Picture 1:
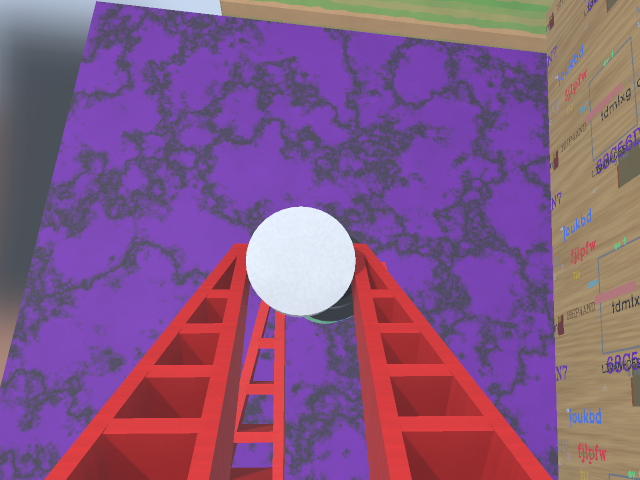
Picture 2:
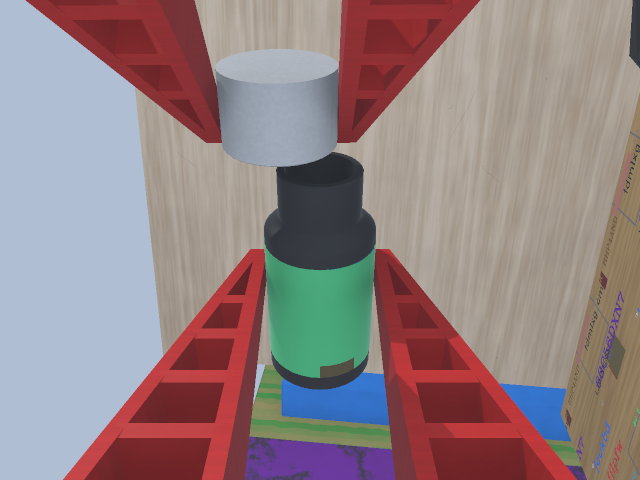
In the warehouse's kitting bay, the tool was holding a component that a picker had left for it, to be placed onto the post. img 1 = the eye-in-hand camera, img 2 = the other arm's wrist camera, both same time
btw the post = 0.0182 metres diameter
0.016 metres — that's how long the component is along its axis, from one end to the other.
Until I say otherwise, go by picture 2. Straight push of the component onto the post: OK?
Not yet. Shift the component 0.0080 m right. Then slide it straight on.
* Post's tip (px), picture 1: [333, 269]
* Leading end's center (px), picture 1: [300, 268]
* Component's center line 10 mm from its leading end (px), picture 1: [300, 263]
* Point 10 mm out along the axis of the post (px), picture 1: [335, 265]
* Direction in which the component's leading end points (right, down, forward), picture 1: [-0.04, 0.16, 0.99]
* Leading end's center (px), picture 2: [280, 143]
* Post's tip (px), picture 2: [319, 167]
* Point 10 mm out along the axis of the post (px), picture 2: [319, 121]
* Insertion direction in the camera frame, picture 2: [0.00, 0.85, 0.53]
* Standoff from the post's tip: 0.0056 m
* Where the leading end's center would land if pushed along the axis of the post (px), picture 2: [281, 168]
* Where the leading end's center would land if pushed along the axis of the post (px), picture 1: [300, 270]
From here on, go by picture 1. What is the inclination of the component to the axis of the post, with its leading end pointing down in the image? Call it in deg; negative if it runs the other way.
0
